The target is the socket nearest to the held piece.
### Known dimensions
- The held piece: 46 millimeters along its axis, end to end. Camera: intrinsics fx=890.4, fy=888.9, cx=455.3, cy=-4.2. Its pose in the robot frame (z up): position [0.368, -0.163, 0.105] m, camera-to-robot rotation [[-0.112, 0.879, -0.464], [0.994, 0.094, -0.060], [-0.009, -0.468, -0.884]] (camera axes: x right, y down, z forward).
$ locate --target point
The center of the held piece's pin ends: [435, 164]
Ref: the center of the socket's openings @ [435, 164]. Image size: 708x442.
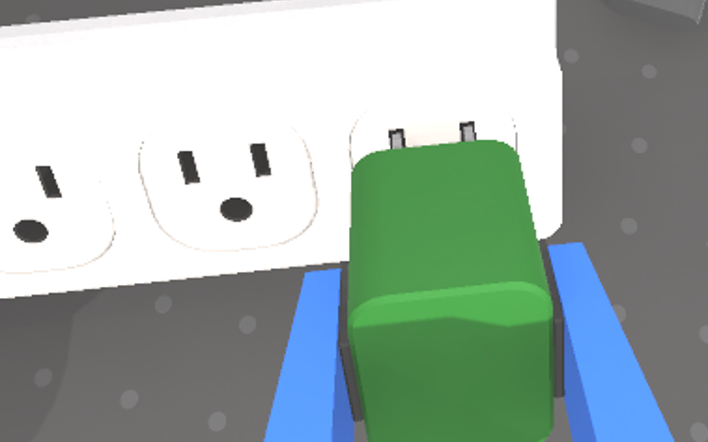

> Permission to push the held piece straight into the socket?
Yes. It's lined up and straight, so guide it straight in.

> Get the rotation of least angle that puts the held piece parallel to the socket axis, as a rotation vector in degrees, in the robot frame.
[0, 0, 0]

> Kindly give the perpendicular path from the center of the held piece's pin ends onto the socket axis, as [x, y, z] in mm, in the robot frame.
[0.0, 0.0, 0.0]

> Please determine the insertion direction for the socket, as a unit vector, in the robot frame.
[-0.83, -0.18, -0.53]

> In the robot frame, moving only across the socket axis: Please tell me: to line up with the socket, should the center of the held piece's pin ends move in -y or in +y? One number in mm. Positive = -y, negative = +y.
0.0

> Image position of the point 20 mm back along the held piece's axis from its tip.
[443, 245]

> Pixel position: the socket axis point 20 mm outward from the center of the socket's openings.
[443, 245]

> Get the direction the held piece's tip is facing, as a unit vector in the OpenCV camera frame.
[-0.08, -0.50, 0.86]

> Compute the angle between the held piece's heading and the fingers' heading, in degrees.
0.1

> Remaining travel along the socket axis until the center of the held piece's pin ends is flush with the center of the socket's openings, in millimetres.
0.2 mm

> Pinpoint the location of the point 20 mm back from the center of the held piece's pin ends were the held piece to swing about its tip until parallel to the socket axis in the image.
[443, 245]

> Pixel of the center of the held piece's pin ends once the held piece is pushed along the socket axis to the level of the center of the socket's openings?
[435, 163]
